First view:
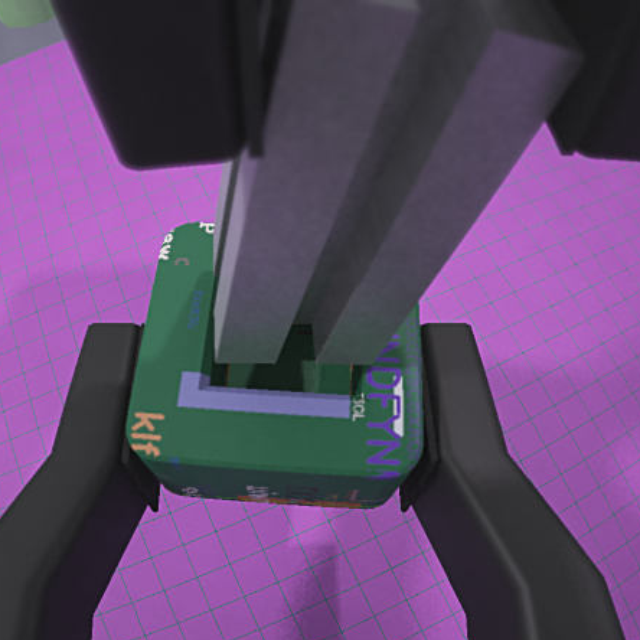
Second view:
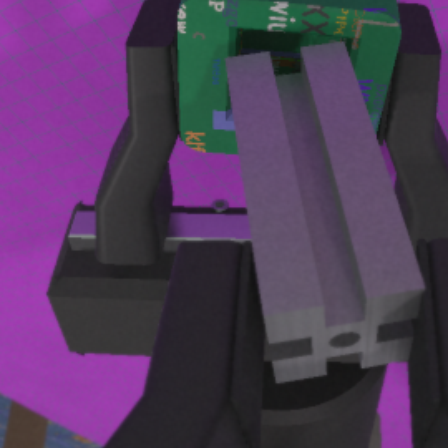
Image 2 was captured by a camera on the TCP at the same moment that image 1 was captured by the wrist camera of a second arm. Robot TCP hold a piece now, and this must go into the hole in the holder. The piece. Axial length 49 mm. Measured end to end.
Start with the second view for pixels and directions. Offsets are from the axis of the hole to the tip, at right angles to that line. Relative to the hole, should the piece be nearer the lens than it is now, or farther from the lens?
Farther
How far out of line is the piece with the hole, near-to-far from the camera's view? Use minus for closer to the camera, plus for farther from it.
-1.1 mm
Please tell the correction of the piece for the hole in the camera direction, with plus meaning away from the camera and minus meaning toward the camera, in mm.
+1.1 mm
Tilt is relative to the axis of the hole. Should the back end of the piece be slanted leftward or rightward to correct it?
It should be slanted leftward.
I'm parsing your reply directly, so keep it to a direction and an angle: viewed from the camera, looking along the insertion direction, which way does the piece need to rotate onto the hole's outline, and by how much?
clockwise 8.3°
